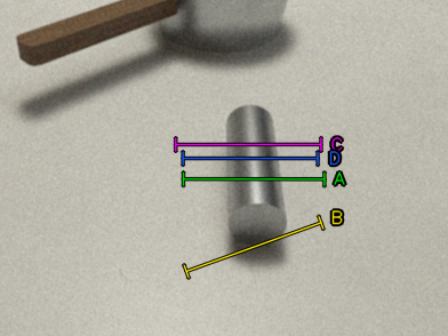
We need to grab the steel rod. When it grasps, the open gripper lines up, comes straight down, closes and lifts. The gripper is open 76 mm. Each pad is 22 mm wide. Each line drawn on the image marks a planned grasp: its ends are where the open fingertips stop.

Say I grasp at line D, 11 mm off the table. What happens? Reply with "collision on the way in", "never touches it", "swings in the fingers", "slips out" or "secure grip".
secure grip
